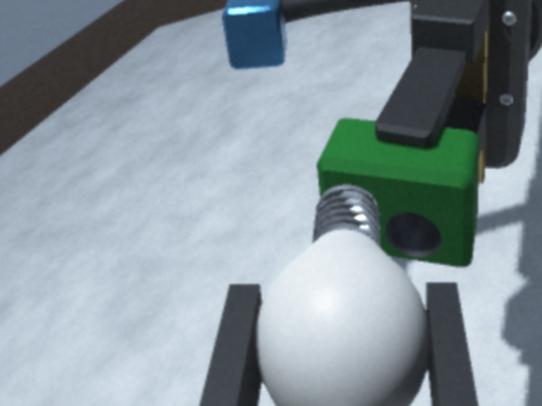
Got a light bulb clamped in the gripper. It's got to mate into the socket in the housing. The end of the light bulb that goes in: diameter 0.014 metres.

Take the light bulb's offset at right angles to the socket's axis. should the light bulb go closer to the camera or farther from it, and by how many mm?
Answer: farther from the camera, 21.9 mm
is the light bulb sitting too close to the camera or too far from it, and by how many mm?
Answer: too close to the camera, 21.9 mm
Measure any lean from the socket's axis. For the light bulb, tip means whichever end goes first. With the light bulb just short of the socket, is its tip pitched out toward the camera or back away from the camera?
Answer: Back away from the camera
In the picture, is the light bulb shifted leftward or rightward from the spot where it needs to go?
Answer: It's shifted leftward.
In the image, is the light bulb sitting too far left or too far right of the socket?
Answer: Left
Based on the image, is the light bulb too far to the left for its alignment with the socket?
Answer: Yes
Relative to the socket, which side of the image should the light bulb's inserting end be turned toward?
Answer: Right
